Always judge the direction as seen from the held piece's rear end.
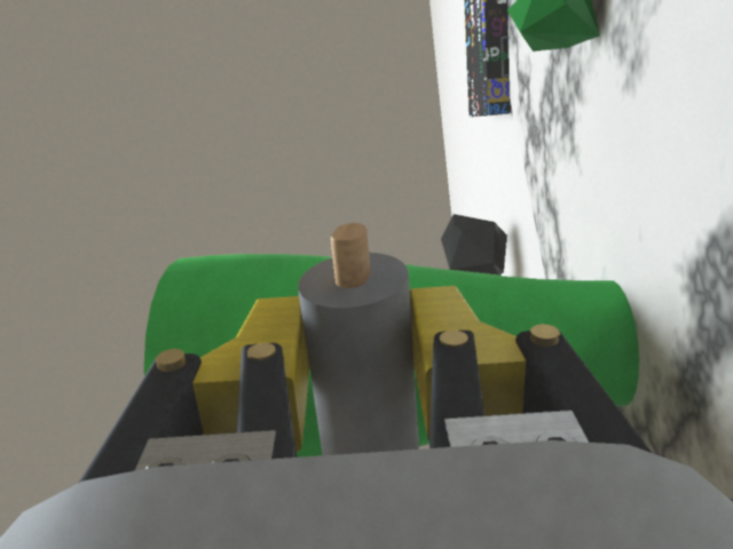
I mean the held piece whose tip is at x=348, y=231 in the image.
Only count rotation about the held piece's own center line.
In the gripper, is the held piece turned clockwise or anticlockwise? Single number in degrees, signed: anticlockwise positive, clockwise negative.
16
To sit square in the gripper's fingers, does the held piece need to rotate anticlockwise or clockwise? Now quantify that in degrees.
clockwise, 16°
